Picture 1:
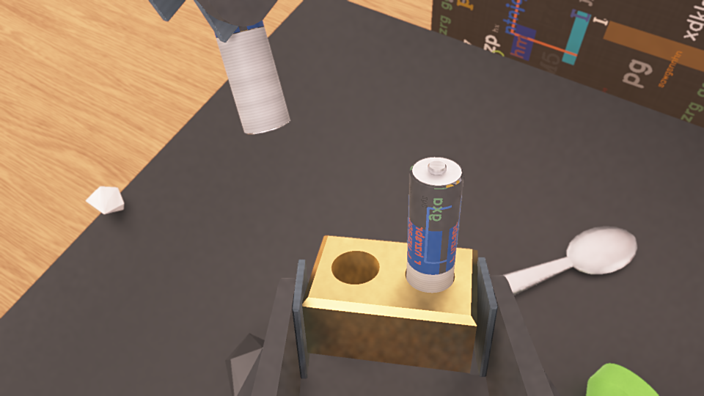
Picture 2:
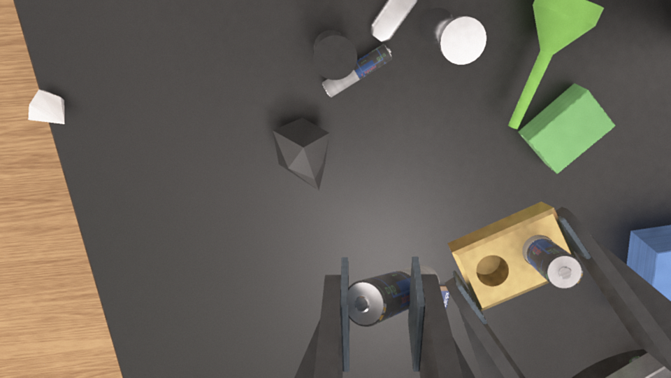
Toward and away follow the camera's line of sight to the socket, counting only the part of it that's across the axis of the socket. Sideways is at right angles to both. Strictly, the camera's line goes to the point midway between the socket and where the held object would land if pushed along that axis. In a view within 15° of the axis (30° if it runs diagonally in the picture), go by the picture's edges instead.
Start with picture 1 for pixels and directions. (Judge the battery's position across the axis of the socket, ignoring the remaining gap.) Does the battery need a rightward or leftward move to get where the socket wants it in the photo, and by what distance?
Rightward, 17 mm
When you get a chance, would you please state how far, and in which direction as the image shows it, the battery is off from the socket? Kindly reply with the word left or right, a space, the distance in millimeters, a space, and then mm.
left 17 mm
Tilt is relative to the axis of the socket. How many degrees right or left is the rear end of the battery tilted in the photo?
9° left.
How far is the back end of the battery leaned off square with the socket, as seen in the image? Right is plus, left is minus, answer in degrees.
-9°
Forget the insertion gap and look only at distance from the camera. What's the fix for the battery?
Move it toward the camera.
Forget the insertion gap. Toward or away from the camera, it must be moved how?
Toward the camera
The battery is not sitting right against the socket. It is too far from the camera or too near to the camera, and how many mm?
Too far from the camera, by 19 mm.
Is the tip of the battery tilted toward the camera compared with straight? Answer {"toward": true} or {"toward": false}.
{"toward": true}
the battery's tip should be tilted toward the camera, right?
no
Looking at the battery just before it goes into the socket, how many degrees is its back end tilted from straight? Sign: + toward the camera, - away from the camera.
-20°
